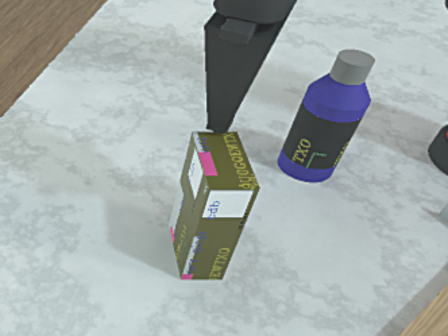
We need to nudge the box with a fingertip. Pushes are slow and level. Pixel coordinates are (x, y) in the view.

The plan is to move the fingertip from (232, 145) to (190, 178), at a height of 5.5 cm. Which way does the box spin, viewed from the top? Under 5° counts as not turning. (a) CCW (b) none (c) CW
a
